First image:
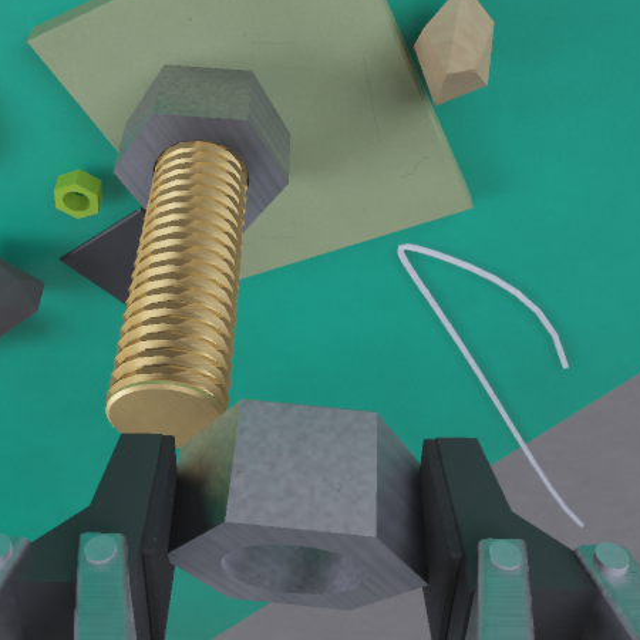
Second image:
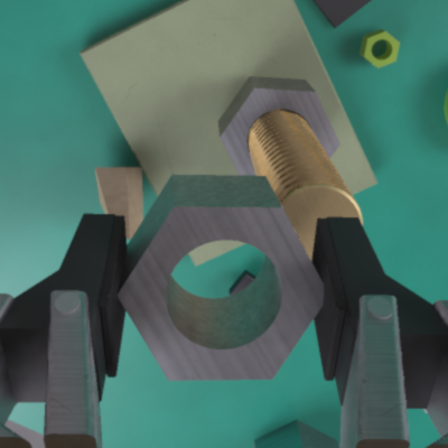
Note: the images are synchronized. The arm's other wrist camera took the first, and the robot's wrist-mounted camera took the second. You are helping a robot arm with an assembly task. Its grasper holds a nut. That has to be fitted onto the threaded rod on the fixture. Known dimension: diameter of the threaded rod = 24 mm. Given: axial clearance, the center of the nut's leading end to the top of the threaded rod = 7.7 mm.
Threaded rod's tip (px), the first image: (165, 419)
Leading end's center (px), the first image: (302, 455)
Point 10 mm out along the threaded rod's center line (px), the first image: (158, 468)
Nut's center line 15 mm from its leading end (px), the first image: (296, 538)
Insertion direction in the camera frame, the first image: [0.03, -0.73, 0.68]
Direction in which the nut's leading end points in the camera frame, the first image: [0.09, -0.76, 0.64]
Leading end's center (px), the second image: (215, 251)
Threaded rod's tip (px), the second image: (318, 228)
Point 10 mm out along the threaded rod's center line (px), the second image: (326, 247)
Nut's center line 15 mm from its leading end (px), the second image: (221, 282)
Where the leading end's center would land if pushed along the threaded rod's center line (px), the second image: (214, 236)
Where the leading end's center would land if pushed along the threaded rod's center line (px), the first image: (302, 417)

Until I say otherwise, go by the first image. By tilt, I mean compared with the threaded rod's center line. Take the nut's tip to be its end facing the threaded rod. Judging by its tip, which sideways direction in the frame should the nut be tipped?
Left

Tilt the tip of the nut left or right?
Left

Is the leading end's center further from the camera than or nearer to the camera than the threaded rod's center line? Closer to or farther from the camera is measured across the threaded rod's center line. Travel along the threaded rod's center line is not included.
Nearer

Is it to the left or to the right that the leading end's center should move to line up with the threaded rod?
Left

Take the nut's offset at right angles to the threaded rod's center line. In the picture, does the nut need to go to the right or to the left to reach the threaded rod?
It needs to go to the left.

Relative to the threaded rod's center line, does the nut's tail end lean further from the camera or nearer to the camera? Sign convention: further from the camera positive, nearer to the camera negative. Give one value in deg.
3

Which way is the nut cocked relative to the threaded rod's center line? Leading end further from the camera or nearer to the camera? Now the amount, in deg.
Nearer, 3 degrees

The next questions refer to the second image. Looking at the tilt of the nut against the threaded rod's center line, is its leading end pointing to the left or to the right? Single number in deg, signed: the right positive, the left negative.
-4

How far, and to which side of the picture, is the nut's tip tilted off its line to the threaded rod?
4° to the left
